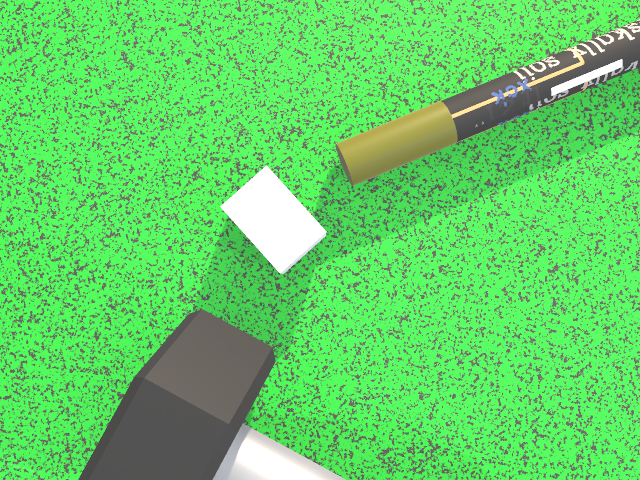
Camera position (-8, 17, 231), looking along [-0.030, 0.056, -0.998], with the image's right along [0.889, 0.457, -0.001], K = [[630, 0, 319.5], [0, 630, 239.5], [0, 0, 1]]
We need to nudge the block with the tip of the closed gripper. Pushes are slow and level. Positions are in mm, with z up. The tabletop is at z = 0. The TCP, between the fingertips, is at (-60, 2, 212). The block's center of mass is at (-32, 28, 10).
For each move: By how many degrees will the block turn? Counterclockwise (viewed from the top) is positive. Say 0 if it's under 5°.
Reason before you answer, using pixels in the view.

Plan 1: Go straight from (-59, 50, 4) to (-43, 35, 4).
Center of mass: (275, 221)
Path: (239, 135) to (257, 193)
Looking along the push, its line passes 3 mm right of the center of mass.
That leaves almost no lever to turn it.
Answer: 0
